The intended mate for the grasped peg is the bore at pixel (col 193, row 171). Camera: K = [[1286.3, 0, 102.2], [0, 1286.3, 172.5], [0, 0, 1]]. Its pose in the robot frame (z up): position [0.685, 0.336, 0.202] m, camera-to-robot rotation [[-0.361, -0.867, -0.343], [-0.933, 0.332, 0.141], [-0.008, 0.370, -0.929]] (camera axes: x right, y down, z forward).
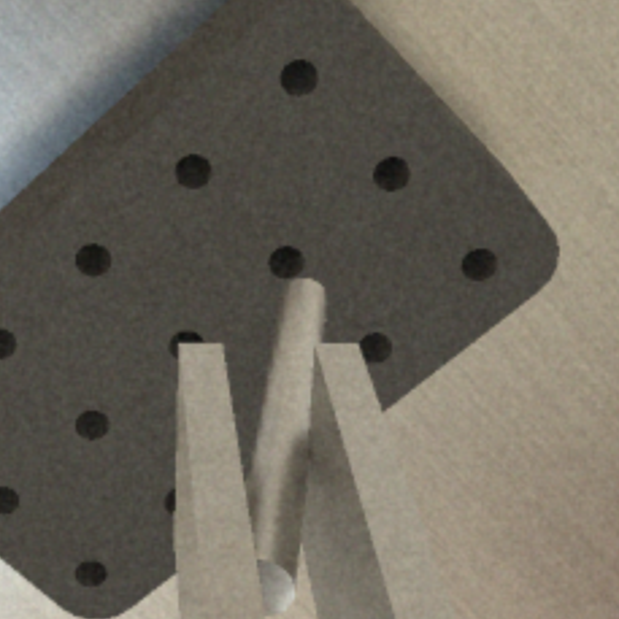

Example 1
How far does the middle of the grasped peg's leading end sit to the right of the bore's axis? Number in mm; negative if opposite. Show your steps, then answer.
Tip at (304, 298), bore at (193, 171)
Gap along the axis ≈ 44.7 mm
Pushed straight in, it lands at (263, 161)
Its miss has a component of 70.3 px right
Scale that way ≈ 6.7 px/mm
Offset = 70.3 / 6.7 = 10.5 mm
Final answer: 10.5

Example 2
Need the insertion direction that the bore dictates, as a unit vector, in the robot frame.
[0.00, 0.00, -1.00]

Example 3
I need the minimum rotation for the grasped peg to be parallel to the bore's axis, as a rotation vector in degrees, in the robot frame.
[10, -5, 0]

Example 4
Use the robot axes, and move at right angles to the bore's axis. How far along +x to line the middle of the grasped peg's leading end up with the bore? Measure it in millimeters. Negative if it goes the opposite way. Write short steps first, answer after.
Move right ≈ -10.5 mm, along [-0.13, -0.99, 0.00]
Move to the far side ≈ -0.8 mm, along [-0.99, 0.13, 0.00]
x: -10.5 × -0.13 + -0.8 × -0.99 = 2.2 mm
Final answer: 2.2

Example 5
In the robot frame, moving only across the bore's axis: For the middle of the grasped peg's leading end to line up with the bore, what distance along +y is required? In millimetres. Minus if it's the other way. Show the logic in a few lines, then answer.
Move right ≈ -10.5 mm, along [-0.13, -0.99, 0.00]
Move to the far side ≈ -0.8 mm, along [-0.99, 0.13, 0.00]
y: -10.5 × -0.99 + -0.8 × 0.13 = 10.3 mm
Final answer: 10.3

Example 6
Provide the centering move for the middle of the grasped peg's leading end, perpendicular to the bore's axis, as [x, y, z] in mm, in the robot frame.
[2.1, 10.3, 0.0]

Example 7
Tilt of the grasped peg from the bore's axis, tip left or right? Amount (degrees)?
11° right

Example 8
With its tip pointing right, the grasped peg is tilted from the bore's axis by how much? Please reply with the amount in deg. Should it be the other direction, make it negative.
11

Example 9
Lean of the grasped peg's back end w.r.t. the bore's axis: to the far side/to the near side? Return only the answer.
Near side

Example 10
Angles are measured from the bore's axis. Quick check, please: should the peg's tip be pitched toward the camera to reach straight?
Yes

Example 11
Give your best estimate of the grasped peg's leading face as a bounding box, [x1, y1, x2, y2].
[281, 278, 327, 319]

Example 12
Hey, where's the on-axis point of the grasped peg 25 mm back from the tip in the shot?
(288, 406)

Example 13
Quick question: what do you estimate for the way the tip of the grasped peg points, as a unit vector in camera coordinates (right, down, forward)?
[0.21, -0.34, 0.92]
